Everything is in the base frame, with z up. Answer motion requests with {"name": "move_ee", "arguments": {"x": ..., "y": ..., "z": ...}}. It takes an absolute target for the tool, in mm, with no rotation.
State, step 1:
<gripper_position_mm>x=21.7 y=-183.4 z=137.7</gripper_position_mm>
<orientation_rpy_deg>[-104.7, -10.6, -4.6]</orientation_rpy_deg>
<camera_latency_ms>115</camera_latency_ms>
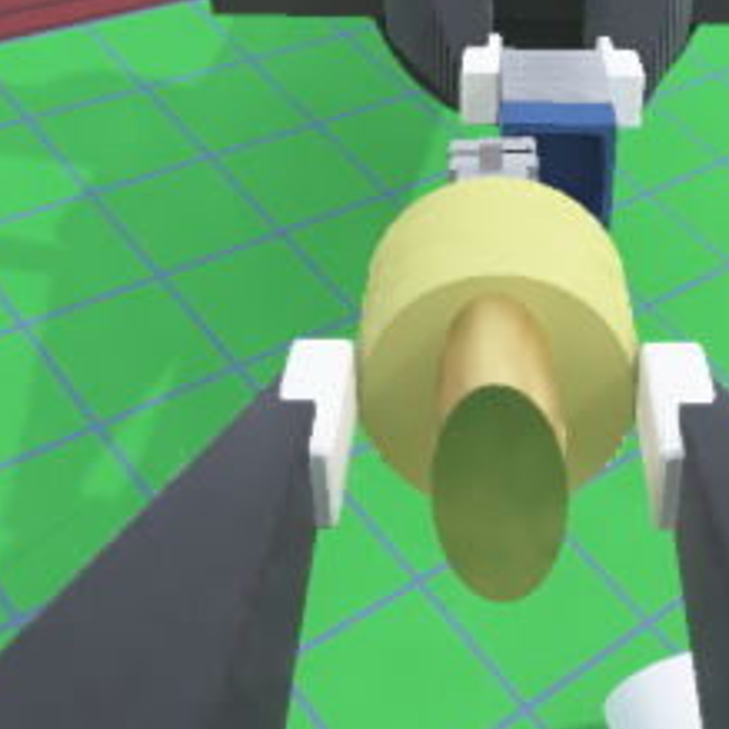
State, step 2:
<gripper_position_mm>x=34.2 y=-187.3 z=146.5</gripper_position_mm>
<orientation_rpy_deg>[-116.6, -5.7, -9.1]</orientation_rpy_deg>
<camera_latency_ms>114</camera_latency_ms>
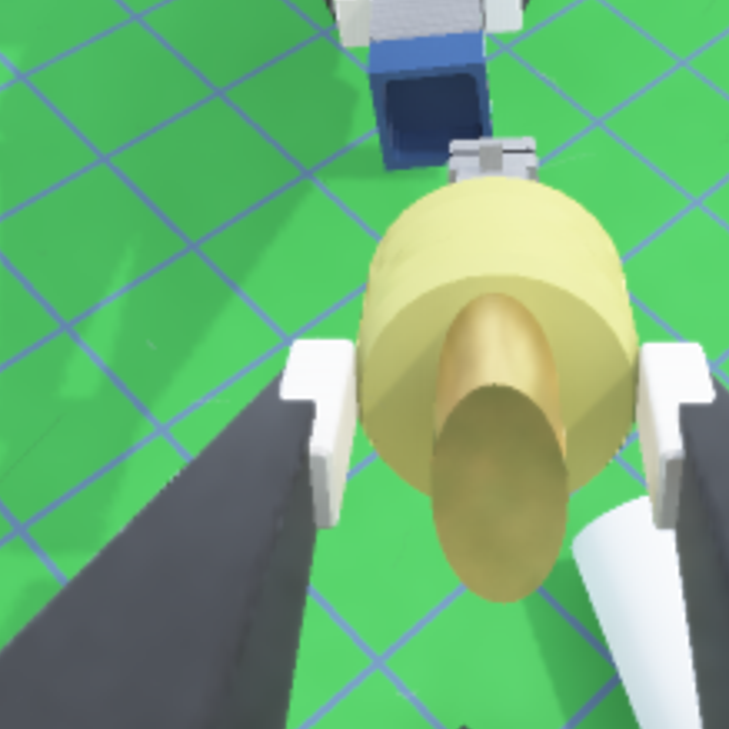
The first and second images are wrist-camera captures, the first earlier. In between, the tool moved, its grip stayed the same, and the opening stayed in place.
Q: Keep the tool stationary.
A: {"name": "move_ee", "arguments": {"x": 34.2, "y": -187.3, "z": 146.5}}
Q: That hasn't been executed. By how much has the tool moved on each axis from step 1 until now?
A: x=12.5 y=-3.9 z=8.8
